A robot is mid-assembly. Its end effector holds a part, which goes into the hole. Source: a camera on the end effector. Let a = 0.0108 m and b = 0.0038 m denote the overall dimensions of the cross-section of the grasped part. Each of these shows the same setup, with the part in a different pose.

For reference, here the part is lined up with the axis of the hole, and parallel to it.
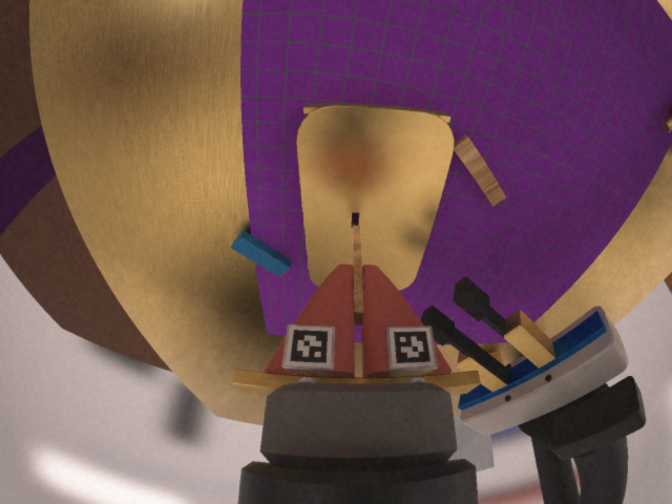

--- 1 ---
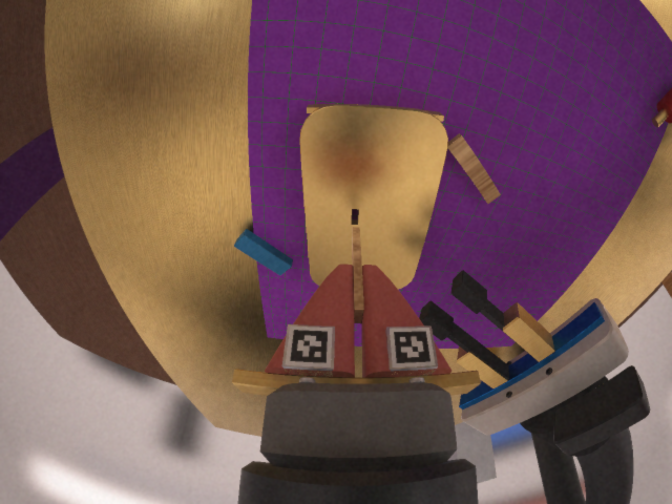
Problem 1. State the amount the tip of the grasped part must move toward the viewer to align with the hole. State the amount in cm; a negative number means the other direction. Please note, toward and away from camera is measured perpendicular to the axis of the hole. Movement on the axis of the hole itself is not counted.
-0.01
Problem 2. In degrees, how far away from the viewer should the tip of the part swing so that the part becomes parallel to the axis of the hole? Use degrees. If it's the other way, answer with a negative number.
0
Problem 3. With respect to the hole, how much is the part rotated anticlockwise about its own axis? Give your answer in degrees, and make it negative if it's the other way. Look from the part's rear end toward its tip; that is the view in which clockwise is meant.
0
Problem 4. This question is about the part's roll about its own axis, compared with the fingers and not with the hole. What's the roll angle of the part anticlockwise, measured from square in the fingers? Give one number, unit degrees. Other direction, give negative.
0
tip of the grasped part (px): x=355, y=234
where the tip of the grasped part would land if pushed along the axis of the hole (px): x=354, y=216

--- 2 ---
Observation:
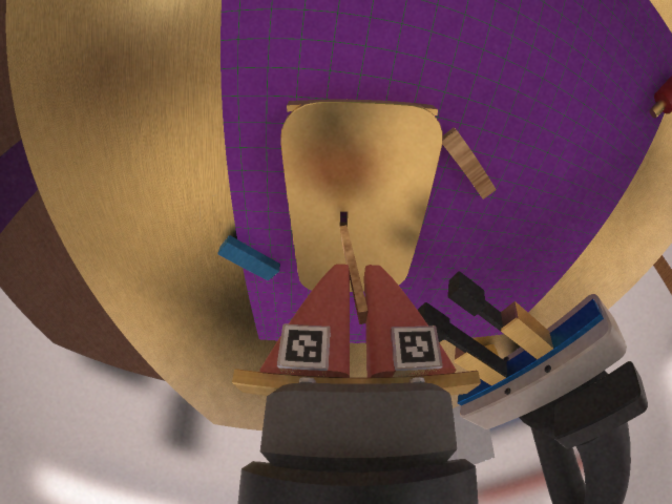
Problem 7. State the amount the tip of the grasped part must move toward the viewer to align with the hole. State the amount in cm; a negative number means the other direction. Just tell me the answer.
0.27
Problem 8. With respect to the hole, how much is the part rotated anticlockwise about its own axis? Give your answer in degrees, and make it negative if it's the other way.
6
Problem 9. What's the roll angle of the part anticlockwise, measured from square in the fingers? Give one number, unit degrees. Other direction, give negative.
6
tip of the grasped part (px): x=344, y=233
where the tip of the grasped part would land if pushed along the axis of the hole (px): x=343, y=223

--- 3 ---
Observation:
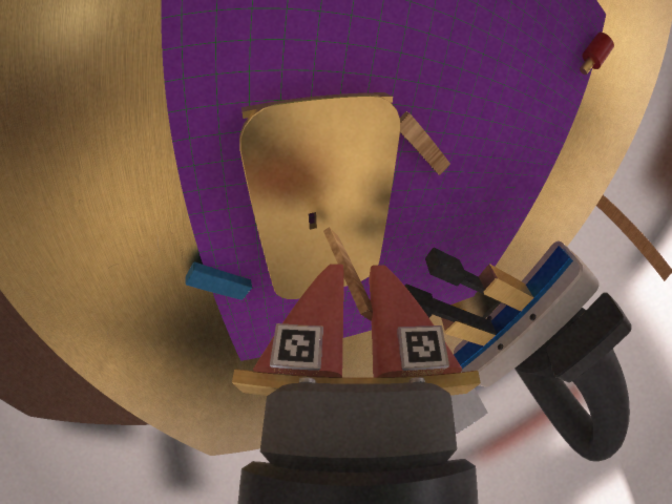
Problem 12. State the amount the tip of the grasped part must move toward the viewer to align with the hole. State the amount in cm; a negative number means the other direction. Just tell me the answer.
0.65
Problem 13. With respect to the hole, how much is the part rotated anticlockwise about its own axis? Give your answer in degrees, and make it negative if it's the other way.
31
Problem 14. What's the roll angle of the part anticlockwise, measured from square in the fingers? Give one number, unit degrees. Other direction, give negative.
31
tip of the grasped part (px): x=331, y=234
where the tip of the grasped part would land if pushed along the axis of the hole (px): x=326, y=224

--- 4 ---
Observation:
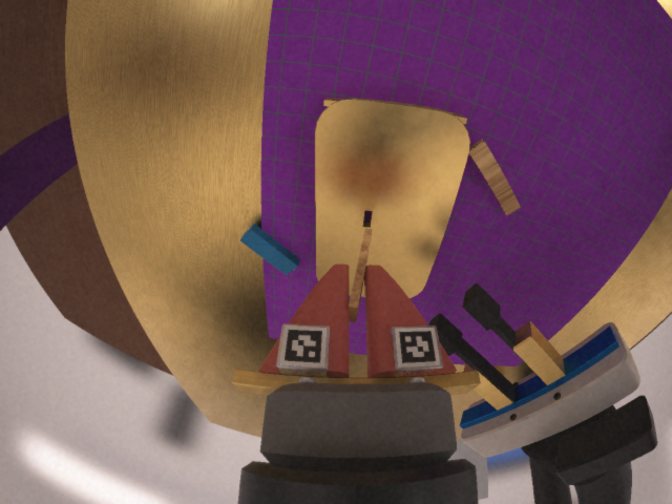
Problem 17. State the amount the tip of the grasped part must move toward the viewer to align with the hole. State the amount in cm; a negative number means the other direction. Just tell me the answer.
0.48
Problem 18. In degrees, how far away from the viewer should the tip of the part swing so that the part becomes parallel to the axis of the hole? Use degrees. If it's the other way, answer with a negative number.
-1
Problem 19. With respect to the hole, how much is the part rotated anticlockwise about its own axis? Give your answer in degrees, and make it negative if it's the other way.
1
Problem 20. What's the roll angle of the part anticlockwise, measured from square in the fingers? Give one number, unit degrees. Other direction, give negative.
0
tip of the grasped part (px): x=367, y=236
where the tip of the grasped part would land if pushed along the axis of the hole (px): x=368, y=226

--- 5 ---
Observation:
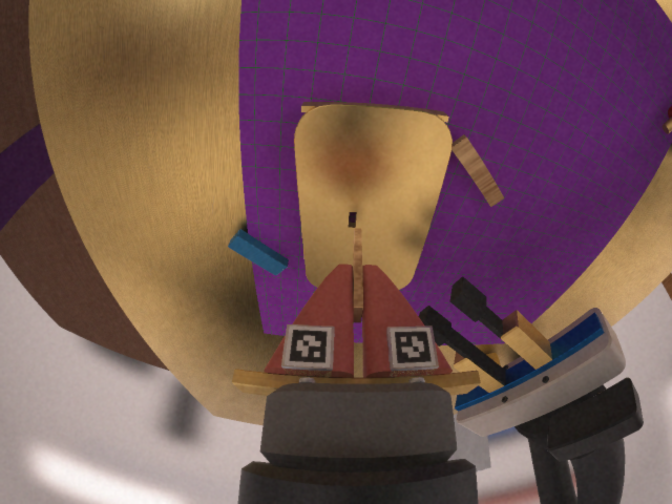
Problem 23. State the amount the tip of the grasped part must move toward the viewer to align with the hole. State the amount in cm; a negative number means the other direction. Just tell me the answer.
0.31
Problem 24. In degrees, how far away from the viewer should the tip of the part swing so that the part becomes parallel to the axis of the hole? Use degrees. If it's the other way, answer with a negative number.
-5
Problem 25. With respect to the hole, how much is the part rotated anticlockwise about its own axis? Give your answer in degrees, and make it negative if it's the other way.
1
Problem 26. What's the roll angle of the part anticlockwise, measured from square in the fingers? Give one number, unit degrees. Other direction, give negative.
0
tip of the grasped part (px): x=357, y=236
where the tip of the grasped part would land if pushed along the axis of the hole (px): x=356, y=223

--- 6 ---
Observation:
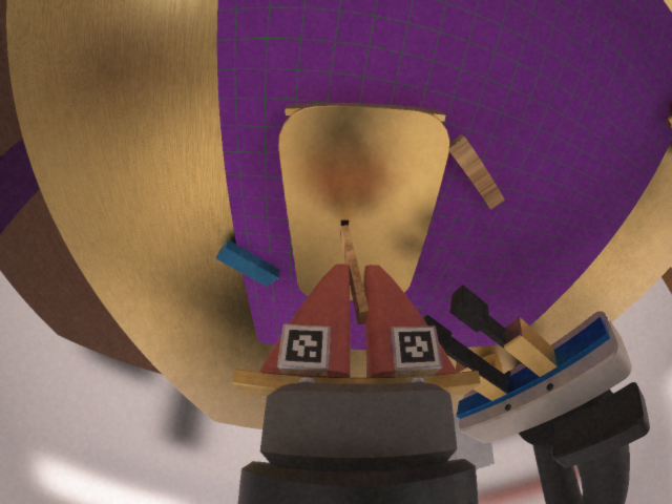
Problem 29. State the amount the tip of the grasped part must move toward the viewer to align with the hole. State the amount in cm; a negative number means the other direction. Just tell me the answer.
0.28
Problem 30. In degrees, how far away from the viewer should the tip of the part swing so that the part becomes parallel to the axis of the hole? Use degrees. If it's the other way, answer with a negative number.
1
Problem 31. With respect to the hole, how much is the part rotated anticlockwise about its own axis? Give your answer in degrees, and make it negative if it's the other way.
0
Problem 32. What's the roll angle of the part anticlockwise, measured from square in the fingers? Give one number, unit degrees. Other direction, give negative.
0
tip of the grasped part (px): x=344, y=232
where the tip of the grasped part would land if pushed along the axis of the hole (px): x=344, y=232

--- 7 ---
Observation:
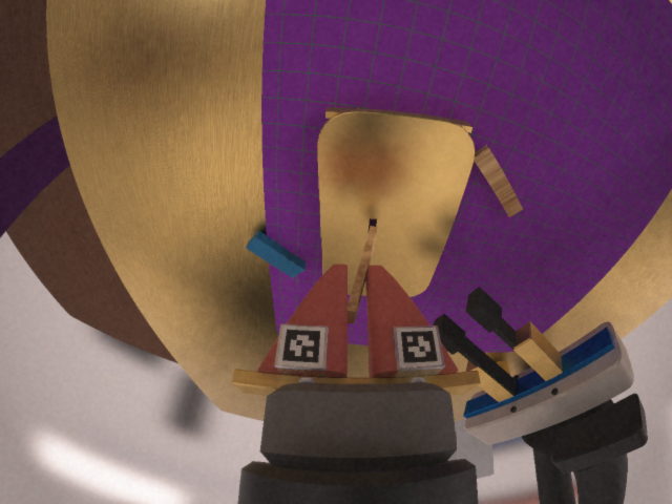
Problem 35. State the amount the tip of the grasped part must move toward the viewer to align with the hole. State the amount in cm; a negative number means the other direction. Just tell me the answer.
-0.22
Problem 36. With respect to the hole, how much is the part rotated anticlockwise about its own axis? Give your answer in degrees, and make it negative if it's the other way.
0
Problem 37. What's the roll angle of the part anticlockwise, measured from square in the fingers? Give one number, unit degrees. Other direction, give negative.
0
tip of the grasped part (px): x=373, y=233
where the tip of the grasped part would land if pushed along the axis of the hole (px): x=372, y=223
